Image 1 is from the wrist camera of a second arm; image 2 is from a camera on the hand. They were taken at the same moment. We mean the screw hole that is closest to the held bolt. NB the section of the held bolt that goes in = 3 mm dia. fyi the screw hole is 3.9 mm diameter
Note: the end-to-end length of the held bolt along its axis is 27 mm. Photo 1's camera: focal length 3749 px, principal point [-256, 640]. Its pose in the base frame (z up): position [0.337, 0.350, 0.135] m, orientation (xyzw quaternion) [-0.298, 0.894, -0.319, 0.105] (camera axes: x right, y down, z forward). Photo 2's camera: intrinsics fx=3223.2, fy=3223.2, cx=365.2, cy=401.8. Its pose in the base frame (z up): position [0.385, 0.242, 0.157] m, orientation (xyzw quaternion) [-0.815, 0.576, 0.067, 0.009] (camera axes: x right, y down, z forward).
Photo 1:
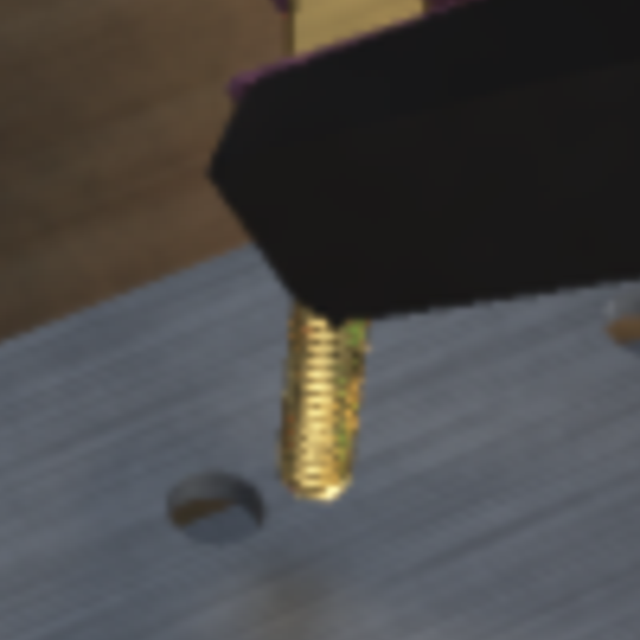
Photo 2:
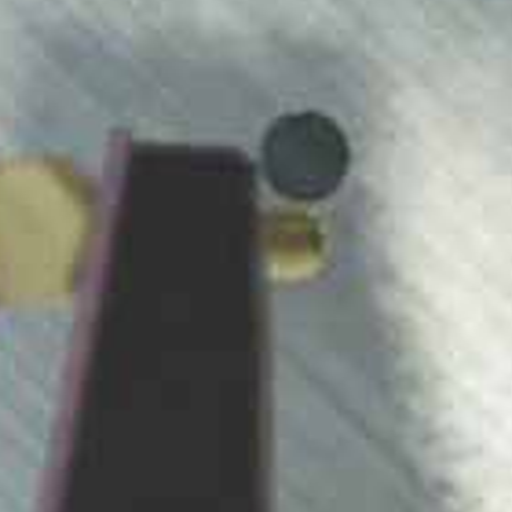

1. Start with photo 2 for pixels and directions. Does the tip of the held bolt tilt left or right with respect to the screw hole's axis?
right

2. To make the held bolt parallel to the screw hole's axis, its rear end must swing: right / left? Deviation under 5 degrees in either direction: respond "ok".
right

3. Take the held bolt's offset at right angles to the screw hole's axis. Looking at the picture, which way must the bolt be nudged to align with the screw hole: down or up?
Up

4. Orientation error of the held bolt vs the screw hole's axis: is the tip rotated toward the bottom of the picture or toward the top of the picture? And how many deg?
down, 1.5 degrees

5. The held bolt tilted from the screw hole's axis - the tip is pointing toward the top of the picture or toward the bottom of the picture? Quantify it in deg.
down, 1.5 degrees

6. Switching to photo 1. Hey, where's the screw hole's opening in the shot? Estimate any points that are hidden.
[215, 508]

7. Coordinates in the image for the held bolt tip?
[314, 469]

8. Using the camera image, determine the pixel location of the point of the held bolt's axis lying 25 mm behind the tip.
[354, 71]

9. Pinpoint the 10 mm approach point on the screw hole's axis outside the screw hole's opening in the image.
[242, 332]

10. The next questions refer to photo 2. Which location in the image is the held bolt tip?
[294, 242]

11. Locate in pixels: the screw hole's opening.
[304, 156]

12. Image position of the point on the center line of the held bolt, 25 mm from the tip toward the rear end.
[48, 231]

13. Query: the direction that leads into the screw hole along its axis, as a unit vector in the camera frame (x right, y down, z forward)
[0.12, -0.06, 0.99]

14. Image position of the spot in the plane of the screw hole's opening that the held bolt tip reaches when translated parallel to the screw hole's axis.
[305, 241]

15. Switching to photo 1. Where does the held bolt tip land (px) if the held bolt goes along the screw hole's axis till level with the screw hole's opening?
[304, 527]

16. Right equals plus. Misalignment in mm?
3.5 mm

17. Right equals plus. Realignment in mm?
-3.5 mm
